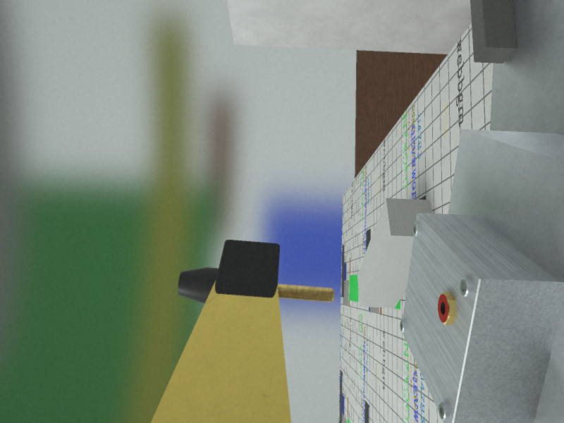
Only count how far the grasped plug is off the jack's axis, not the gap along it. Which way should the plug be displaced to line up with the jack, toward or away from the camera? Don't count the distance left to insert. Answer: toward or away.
away
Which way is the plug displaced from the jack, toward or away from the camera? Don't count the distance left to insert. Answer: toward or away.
toward
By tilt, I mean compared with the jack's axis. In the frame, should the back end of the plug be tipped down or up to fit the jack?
down
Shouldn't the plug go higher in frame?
No
